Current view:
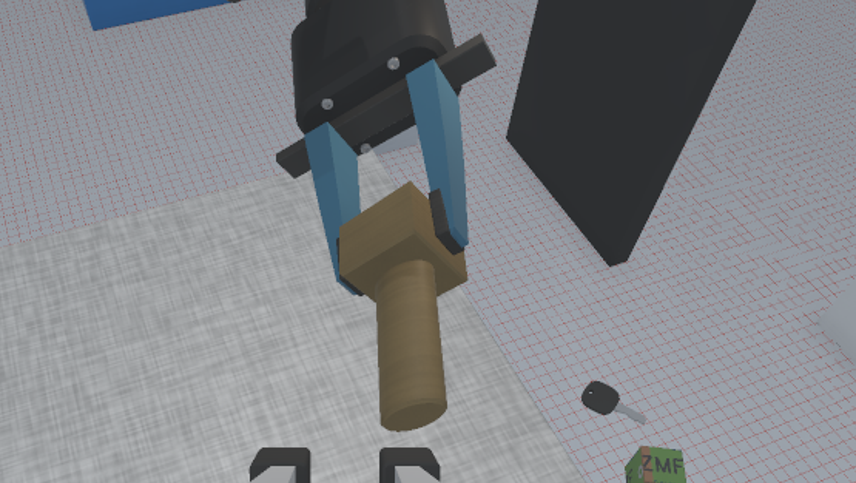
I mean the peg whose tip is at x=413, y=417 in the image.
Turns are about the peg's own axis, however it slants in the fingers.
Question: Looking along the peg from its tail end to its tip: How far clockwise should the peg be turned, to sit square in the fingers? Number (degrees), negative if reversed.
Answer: -7.3
